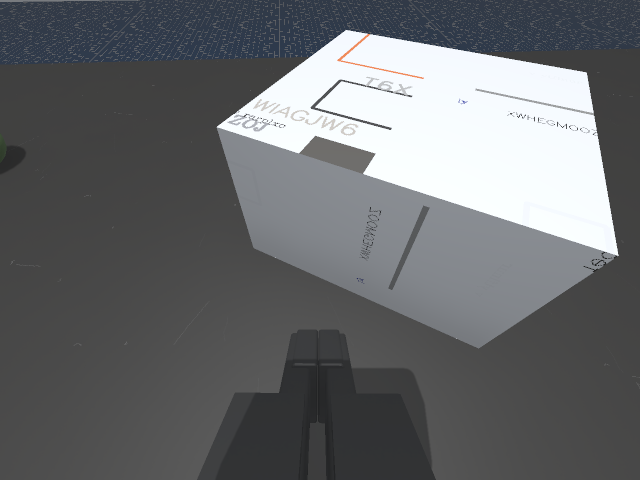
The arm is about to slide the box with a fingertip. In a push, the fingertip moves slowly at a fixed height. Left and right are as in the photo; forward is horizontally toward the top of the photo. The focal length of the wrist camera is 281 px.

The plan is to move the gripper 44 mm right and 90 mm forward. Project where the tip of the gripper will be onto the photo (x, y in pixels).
[388, 205]

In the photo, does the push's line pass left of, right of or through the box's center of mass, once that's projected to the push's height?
Through it

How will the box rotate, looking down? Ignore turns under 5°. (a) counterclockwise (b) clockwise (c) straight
c

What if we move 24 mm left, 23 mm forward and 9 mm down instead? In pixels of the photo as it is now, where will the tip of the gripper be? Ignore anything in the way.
[270, 311]
